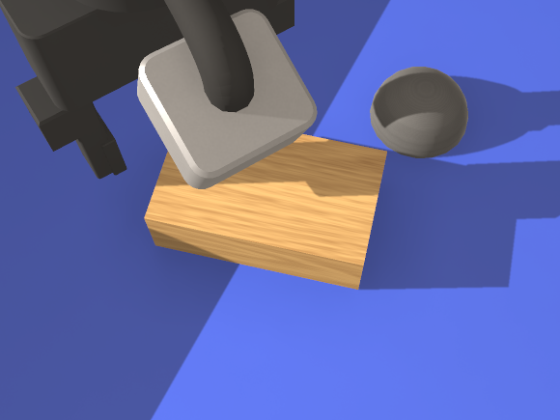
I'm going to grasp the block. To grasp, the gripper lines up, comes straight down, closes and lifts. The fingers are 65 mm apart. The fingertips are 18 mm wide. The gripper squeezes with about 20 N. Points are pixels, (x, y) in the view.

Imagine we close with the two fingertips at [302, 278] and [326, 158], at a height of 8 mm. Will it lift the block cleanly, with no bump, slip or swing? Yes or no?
Yes
